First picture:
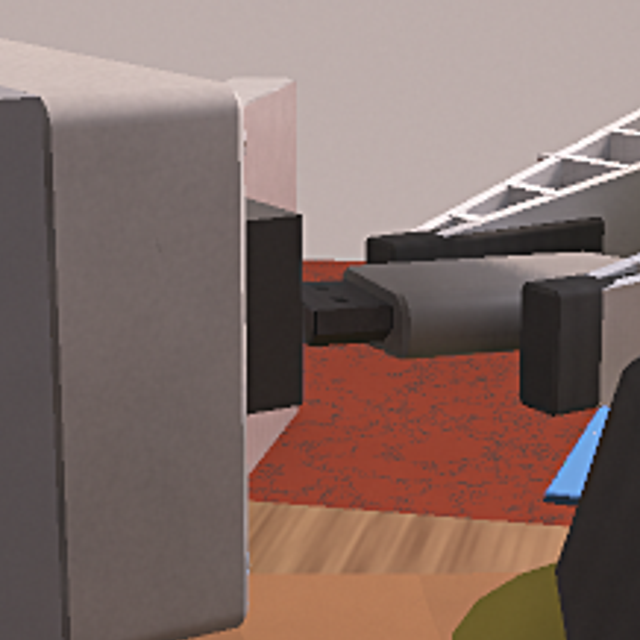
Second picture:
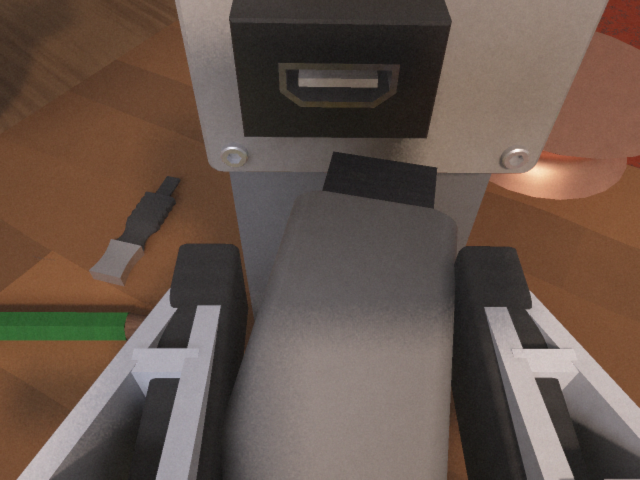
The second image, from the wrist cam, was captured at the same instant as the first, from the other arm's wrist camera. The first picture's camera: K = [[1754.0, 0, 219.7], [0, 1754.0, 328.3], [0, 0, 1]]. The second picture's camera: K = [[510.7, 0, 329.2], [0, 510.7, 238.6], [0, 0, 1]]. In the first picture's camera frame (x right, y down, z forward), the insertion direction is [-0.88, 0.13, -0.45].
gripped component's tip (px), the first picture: (293, 316)
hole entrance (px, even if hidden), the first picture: (234, 282)
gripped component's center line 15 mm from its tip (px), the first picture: (420, 308)
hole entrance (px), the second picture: (338, 86)
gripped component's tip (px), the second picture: (383, 170)
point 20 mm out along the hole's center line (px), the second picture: (343, 185)
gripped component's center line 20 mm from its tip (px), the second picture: (361, 290)
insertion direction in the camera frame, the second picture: [-0.02, -0.76, 0.64]
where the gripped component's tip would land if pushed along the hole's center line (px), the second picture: (377, 123)
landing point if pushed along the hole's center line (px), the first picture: (208, 329)

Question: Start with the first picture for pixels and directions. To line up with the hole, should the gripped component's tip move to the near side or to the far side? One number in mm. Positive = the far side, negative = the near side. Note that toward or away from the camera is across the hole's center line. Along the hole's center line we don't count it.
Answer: -8

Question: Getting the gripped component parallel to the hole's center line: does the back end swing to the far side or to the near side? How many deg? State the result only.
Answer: 11 degrees to the far side

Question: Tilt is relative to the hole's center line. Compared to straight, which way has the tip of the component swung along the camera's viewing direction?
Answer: Away from the camera

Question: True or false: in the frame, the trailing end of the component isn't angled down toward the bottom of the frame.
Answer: False

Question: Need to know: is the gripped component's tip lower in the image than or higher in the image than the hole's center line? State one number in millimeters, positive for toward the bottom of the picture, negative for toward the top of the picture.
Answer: 4

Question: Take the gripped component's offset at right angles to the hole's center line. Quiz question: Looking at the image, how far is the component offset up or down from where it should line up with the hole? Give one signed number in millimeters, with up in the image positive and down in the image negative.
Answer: -4 mm
